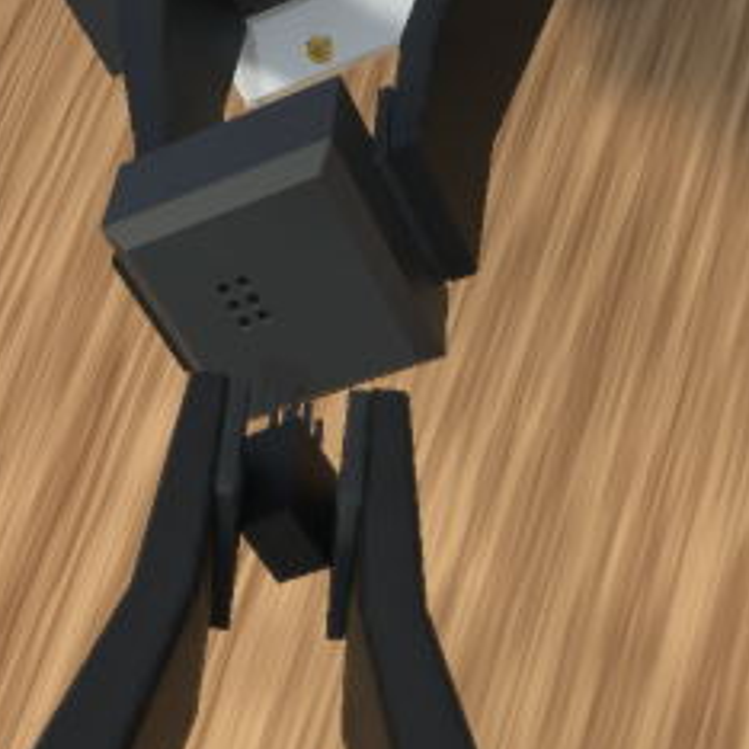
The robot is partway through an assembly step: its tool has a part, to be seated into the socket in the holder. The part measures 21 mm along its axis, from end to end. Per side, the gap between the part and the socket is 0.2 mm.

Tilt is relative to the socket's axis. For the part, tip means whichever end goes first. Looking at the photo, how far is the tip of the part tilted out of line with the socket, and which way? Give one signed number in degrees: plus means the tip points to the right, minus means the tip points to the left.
-2°

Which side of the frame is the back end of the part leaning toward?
Right

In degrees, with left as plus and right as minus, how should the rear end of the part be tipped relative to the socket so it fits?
+2°

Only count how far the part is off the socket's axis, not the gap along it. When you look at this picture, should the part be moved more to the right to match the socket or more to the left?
left

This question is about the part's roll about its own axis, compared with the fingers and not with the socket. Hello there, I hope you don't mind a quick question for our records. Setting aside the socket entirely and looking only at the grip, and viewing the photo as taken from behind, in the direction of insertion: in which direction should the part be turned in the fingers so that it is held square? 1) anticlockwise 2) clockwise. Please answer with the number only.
2

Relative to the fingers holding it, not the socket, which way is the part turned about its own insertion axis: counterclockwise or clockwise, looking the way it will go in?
Counterclockwise

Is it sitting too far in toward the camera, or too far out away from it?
Too far in toward the camera

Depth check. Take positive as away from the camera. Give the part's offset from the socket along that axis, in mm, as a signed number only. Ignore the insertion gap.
-4

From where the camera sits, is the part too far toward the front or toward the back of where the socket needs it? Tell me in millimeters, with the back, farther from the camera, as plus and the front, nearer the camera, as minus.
-4 mm
